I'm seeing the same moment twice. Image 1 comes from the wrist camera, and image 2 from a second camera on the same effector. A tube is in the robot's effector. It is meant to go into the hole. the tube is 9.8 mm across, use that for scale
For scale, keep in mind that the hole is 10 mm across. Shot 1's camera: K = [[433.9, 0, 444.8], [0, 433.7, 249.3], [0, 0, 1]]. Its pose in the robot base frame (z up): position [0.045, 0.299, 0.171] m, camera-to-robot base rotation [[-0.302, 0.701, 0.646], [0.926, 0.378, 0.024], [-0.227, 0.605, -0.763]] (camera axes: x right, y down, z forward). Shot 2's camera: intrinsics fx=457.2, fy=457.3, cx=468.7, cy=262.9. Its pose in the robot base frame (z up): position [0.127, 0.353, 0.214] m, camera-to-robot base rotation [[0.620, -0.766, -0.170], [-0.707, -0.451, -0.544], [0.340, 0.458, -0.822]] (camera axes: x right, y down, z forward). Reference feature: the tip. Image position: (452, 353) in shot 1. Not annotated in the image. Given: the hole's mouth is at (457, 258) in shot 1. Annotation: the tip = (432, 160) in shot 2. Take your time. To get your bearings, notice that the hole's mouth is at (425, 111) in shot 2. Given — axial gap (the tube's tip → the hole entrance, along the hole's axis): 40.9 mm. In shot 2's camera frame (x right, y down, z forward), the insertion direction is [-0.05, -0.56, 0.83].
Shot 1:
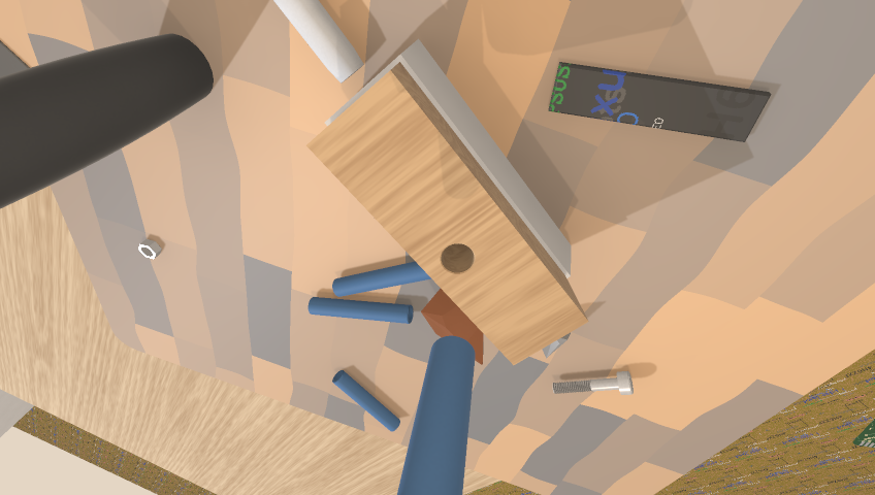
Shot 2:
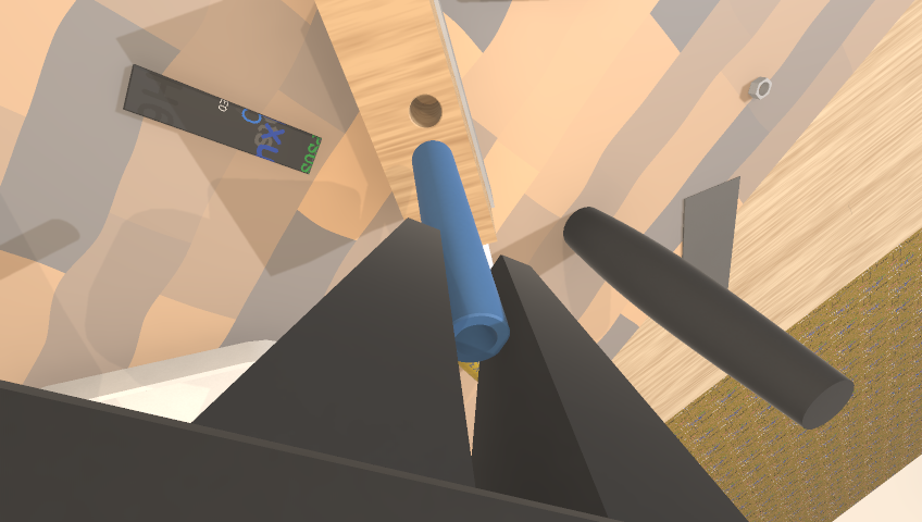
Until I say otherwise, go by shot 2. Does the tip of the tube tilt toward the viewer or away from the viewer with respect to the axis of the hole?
toward
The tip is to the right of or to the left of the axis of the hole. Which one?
right
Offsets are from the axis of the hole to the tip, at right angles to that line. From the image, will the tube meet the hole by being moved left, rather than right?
Yes
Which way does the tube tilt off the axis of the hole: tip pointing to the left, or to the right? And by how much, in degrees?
left, 7°
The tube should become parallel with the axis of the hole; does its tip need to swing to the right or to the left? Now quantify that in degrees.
right, 7°
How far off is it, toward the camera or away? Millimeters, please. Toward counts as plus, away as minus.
+1 mm
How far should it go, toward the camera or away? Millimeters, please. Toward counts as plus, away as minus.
-1 mm
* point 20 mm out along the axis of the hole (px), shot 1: (460, 295)
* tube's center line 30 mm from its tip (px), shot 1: (432, 478)
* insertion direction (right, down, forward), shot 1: [-0.01, -0.46, 0.89]
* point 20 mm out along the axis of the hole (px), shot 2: (423, 133)
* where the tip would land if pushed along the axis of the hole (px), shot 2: (435, 110)
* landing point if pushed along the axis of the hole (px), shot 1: (449, 263)
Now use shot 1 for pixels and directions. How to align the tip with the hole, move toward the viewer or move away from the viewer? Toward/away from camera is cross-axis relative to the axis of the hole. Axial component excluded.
toward
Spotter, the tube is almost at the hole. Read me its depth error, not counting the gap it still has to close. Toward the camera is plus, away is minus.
-1 mm
